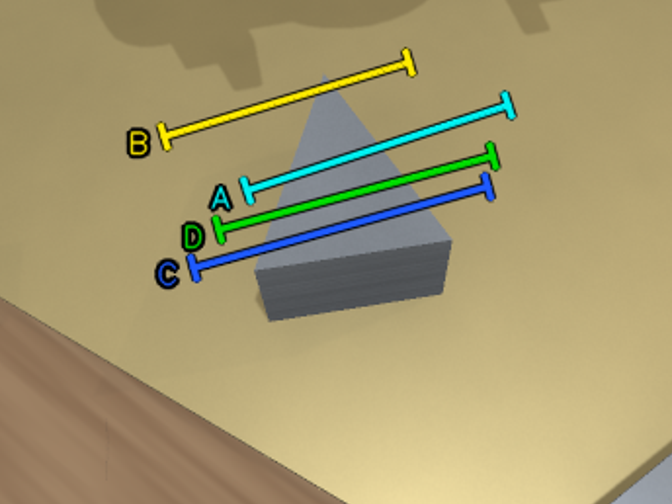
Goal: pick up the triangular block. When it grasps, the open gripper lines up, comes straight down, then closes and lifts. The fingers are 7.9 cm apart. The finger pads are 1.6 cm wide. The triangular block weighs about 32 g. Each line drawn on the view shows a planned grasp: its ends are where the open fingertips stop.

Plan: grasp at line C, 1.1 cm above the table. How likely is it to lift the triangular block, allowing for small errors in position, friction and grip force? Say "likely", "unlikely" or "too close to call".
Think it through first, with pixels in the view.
Open fingertips: [193, 267] and [487, 186]
Way in: clear.
The fingers overlap it by 1.9 cm from their tips.
Width at the pads: 3.6 cm
Once gripped, the pads press on it about 25° from head-on.
Weight: about 32 g
Center of mass: [344, 216], 0.2 cm horizontally from the middle of where it's gripped
The pads can hold that.
Answer: likely
